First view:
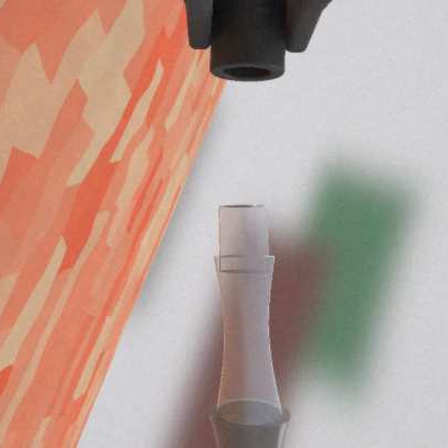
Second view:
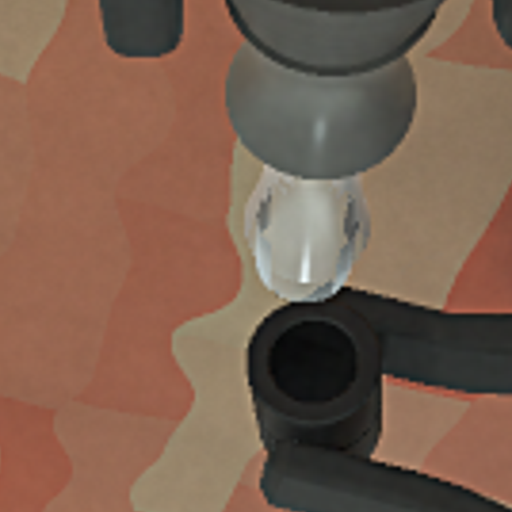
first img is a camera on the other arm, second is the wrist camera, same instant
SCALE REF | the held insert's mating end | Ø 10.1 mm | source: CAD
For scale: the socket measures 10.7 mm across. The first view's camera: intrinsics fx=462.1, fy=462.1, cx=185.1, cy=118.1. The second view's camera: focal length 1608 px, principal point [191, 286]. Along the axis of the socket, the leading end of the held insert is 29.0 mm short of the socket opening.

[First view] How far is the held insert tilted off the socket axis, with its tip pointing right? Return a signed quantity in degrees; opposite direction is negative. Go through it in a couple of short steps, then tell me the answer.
Tip at [242, 206]
30 mm back along its center line: [247, 360]
If it were straight, that would be at [237, 356]
The difference has a component of 9.9 px right
At about 5.06 px/mm, that's 9.9 / 5.06 = 2.0 mm
Its tail end leans asin(2.0 / 30) = 4° that way, so its tip points left
=> -4

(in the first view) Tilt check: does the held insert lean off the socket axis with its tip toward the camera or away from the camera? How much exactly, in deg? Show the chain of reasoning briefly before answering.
If it were straight, the held insert would be seen about 92° from end-on
It's seen about 87° from end-on
Its tail end leans 92 - 87 = 5° toward the camera, so its tip points away from the camera
=> Away, 5°

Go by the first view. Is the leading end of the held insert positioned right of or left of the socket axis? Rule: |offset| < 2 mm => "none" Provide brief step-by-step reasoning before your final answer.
Tip at [242, 206], socket at [246, 73]
Gap along the axis ≈ 29.0 mm
Pushed straight in, it lands at [246, 73]
Its miss has a component of 0.0 px left
Scale that way ≈ 4.54 px/mm
Offset = 0.0 / 4.54 = 0.0 mm
=> none

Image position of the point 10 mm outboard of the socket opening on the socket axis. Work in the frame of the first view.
[245, 118]

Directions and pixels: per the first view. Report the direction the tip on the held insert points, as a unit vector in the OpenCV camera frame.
[0.00, -0.97, 0.24]

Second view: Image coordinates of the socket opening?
[313, 359]

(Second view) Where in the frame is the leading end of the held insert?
[303, 258]

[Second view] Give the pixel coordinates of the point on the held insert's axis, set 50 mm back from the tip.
[327, 27]

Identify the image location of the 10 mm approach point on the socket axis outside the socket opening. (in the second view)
[310, 327]

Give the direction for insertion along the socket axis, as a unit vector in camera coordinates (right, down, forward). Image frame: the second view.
[0.11, 0.40, 0.91]

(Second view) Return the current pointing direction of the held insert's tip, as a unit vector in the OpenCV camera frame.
[0.03, 0.33, 0.94]

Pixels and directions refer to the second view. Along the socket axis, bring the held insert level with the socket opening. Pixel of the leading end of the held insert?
[314, 359]
